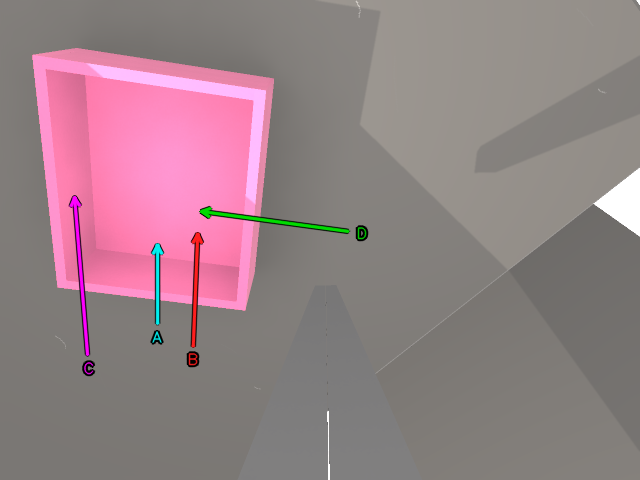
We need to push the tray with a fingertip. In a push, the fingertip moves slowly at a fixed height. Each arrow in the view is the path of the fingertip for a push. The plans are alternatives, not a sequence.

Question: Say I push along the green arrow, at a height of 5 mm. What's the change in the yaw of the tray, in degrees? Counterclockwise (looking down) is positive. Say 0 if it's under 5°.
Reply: -13

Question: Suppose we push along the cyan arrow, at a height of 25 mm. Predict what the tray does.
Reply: It slides along with almost no turn.
